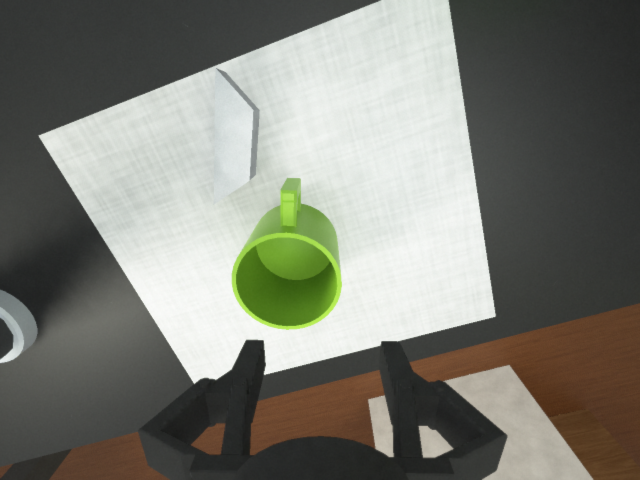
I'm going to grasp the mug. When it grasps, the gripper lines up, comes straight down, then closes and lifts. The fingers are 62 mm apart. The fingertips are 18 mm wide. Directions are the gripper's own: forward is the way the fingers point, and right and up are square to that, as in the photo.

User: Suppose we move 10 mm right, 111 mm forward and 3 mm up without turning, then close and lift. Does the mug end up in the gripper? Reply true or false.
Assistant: true

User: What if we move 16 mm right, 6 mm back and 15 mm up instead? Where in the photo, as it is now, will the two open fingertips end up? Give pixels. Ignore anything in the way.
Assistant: (292, 338) and (415, 340)

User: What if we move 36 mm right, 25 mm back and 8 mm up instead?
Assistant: (332, 378) and (468, 380)

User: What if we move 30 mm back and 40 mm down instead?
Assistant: (259, 459) and (383, 460)

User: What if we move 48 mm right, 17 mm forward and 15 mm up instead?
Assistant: (351, 312) and (460, 313)
